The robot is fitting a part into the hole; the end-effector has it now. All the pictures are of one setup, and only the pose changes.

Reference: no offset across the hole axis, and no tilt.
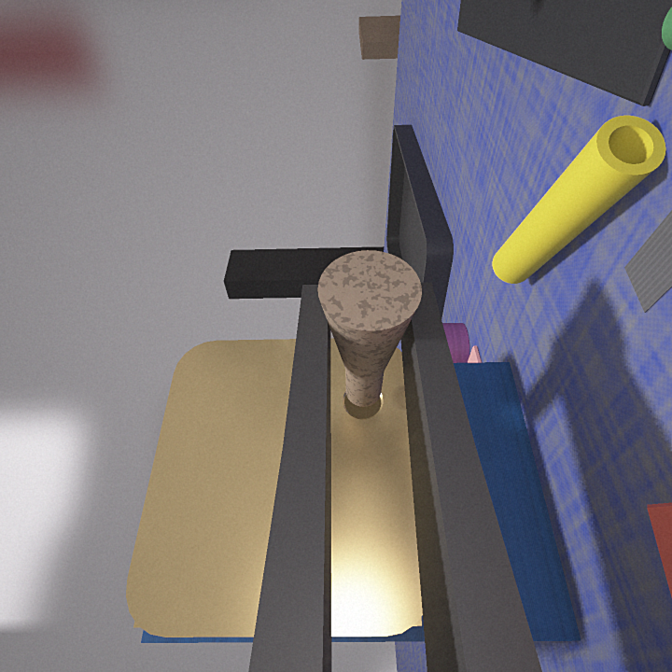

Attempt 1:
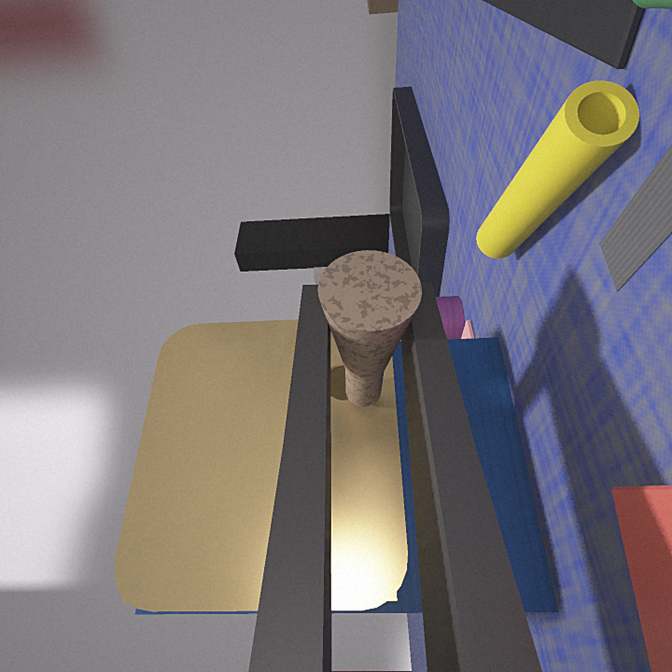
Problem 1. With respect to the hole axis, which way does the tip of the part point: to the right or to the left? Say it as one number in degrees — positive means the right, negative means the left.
-3
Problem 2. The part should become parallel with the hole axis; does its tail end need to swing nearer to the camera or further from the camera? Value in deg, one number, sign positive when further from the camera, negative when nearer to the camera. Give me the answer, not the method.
-4
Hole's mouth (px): (344, 381)

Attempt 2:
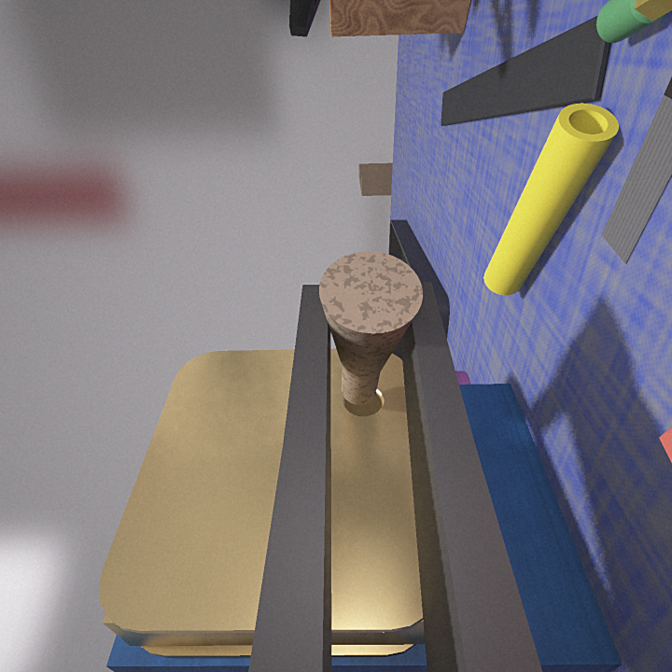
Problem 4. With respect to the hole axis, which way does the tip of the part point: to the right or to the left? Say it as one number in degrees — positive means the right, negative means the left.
-3
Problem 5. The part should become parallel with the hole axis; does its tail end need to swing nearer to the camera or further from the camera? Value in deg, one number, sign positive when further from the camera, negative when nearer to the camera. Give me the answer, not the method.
16
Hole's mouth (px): (363, 400)

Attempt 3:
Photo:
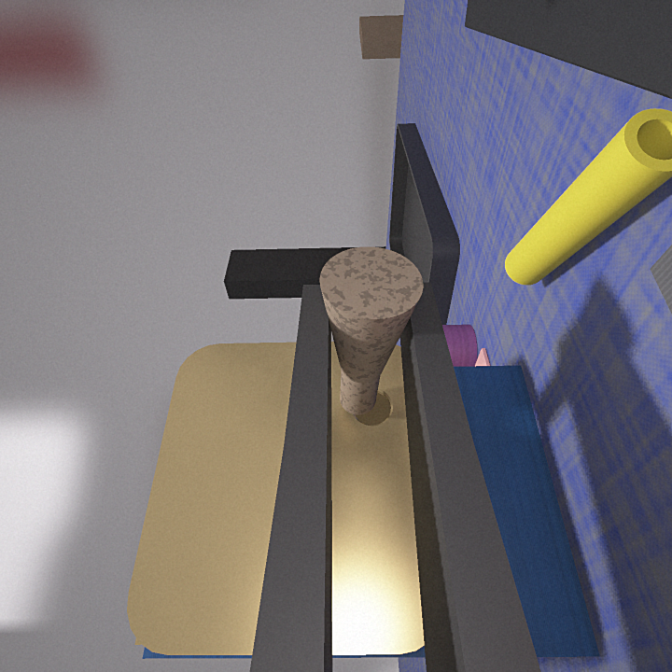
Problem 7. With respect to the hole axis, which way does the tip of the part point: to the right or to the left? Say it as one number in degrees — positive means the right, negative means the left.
-2
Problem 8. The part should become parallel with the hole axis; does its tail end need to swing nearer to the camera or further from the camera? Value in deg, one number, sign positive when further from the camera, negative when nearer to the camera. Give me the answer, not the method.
-6
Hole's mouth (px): (371, 406)
